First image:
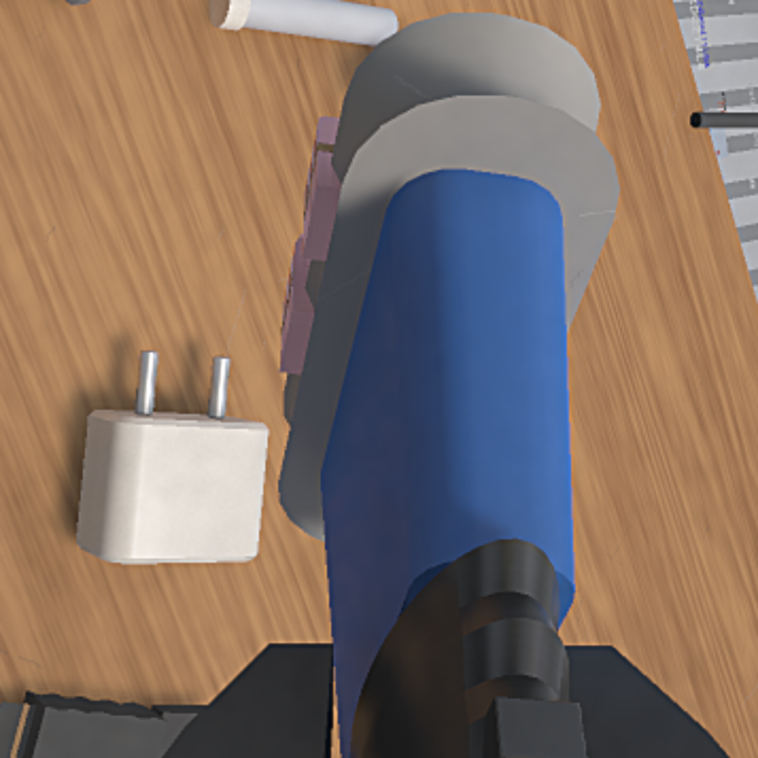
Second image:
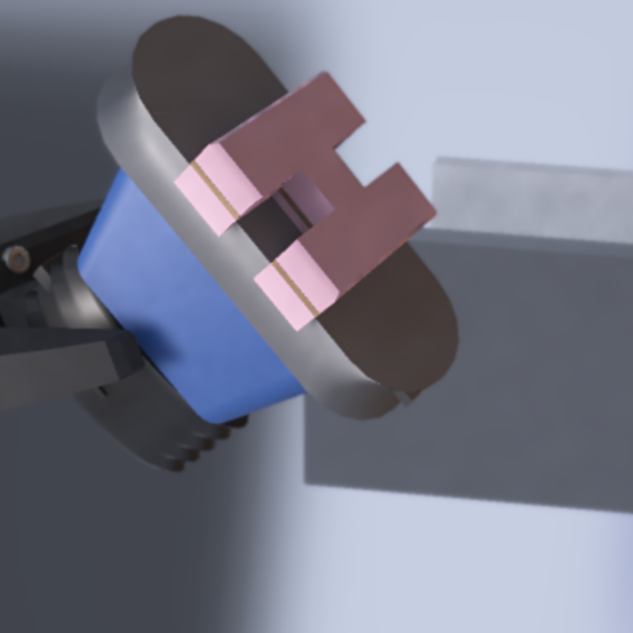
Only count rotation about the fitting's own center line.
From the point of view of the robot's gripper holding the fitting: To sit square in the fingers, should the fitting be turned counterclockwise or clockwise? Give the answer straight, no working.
counterclockwise
